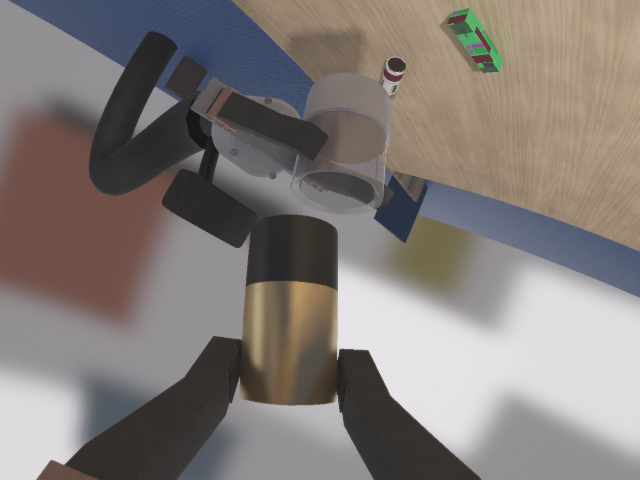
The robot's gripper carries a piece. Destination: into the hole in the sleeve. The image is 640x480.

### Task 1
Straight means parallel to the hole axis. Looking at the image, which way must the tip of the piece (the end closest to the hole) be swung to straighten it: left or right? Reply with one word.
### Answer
right

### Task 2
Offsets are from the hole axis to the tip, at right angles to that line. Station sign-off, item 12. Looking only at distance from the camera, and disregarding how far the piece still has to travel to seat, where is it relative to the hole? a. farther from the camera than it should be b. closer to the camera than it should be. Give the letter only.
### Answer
b

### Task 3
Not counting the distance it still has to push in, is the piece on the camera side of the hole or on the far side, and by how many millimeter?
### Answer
On the camera side, 14.9 mm.

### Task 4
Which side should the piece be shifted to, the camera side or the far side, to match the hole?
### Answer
The far side, 14.9 mm.

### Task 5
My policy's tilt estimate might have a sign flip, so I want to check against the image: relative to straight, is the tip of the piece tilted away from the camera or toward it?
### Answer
The tip is tilted away from the camera.

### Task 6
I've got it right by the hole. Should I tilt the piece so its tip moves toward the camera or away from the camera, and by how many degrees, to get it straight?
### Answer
Tip toward the camera, 2°

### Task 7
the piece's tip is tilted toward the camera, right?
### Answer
no

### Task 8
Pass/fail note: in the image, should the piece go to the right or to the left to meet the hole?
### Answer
To the right
